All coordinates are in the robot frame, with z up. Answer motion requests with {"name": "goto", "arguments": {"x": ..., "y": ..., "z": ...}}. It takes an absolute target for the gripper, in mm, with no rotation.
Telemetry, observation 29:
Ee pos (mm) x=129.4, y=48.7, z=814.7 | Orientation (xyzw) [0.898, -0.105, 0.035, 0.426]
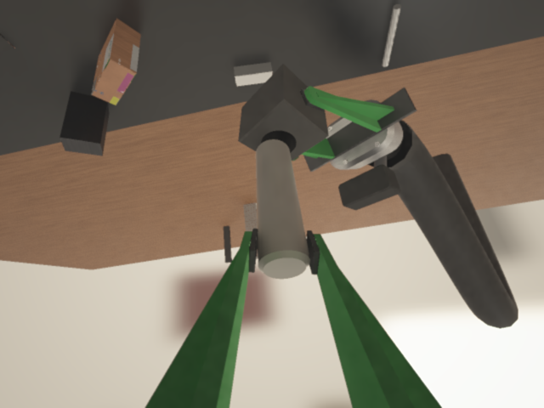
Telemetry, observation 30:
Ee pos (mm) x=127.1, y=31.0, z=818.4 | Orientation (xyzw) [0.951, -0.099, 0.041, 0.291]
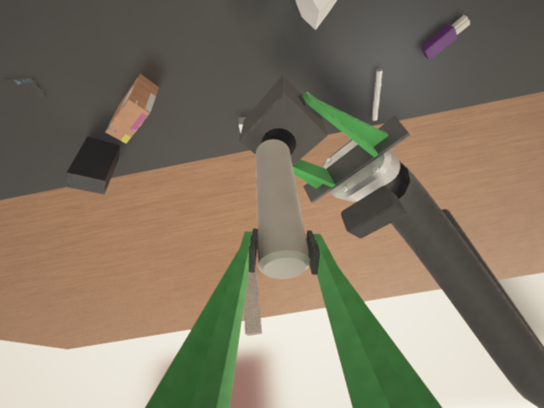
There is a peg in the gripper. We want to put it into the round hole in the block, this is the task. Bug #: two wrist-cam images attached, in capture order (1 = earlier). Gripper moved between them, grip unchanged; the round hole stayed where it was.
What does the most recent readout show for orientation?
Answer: [0.951, -0.099, 0.041, 0.291]
